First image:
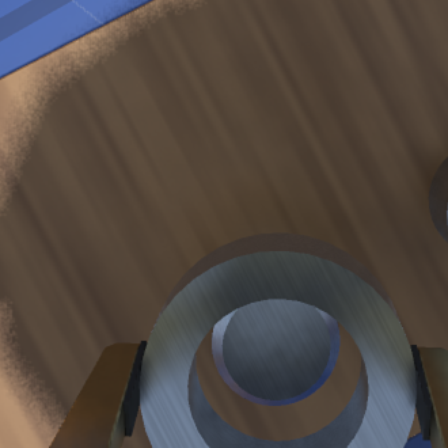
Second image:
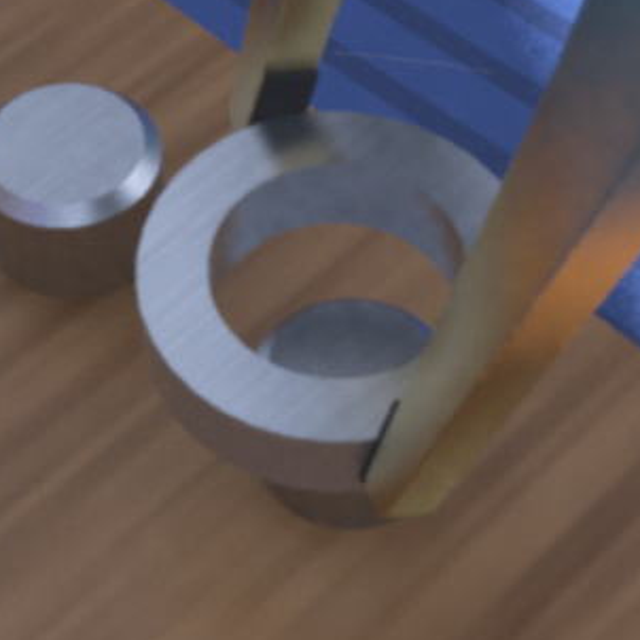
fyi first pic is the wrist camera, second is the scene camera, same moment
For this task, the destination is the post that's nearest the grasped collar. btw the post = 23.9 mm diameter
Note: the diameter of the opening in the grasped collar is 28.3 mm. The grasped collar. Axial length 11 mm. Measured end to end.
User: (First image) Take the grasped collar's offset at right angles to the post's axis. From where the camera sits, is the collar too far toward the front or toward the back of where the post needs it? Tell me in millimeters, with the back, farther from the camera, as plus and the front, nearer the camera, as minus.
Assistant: -1.9 mm
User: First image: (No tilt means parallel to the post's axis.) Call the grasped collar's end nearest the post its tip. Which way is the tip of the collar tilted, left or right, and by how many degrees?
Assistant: Right, 2.8 degrees
